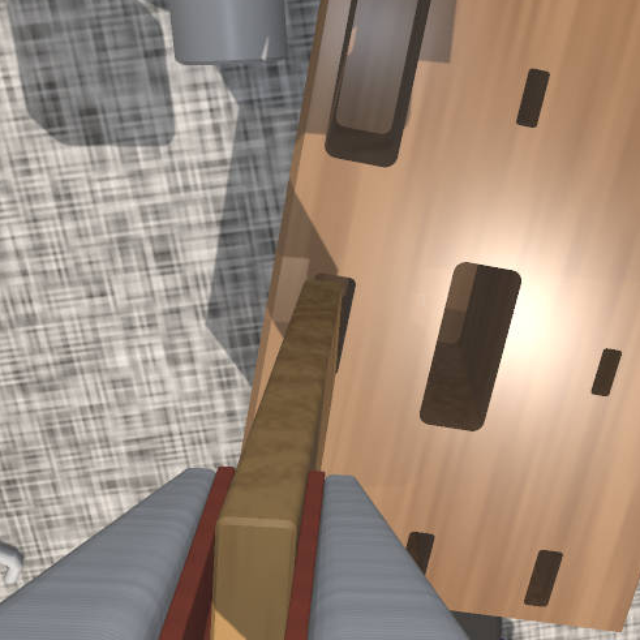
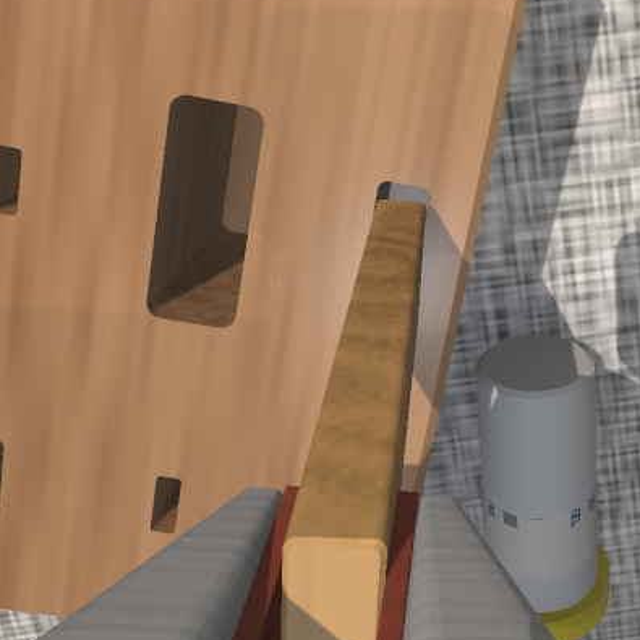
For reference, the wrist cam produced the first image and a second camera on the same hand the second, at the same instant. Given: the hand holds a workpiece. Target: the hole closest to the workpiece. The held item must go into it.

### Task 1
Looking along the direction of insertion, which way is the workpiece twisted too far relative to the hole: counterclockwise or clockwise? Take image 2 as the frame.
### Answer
counterclockwise

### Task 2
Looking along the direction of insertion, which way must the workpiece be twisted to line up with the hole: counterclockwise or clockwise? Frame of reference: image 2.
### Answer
clockwise

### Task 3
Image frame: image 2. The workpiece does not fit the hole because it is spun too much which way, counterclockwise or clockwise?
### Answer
counterclockwise

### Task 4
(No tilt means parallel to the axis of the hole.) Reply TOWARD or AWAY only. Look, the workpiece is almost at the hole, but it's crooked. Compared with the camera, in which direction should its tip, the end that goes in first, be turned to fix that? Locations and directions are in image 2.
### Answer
AWAY

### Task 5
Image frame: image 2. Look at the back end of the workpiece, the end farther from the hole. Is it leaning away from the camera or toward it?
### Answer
Away

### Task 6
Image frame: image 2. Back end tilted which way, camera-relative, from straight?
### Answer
Away from the camera.

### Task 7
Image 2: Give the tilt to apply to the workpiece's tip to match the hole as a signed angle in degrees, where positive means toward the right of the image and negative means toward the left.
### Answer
+2°

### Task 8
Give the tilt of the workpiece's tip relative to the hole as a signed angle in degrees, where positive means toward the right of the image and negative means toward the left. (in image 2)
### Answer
-2°

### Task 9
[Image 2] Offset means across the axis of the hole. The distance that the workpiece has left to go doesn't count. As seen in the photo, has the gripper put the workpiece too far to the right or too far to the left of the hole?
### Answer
It has put it too far to the right.

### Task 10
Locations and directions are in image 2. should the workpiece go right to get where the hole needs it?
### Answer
no
